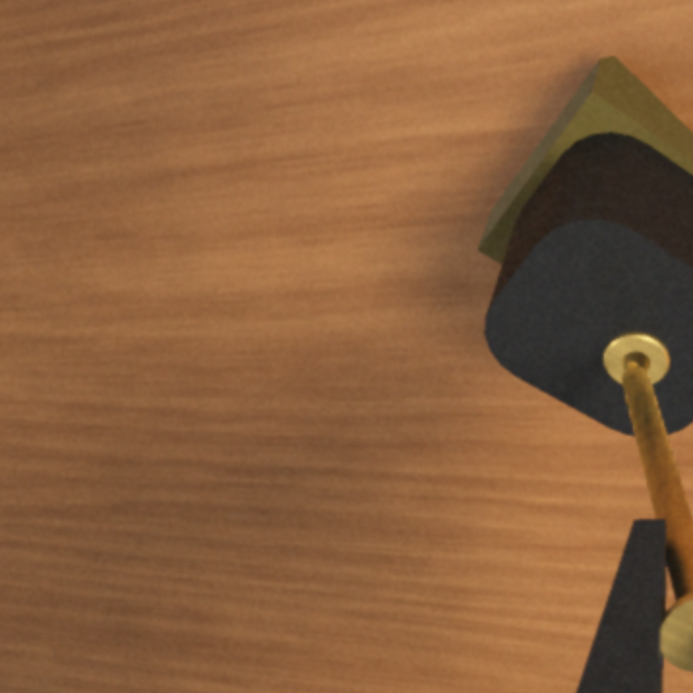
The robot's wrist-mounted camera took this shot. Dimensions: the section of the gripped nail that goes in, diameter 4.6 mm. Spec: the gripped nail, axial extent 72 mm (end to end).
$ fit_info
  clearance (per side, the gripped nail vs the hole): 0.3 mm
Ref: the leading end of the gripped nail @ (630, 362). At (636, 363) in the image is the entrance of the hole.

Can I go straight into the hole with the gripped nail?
No. Tilt the gripped nail's tail end 8.9° to the left and 14.5° away from the viewer, pivoting on its leading end. Shift the gripped nail 0.9 mm to the right and 2.3 mm away from the viewer. Then guide it straight in.
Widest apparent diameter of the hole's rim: 29 px
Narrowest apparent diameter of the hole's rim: 23 px
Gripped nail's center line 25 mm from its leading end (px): (649, 430)
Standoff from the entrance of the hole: 3.0 mm
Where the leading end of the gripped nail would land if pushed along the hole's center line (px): (631, 352)
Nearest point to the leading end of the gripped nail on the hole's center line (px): (635, 373)
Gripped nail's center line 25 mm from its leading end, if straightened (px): (620, 463)
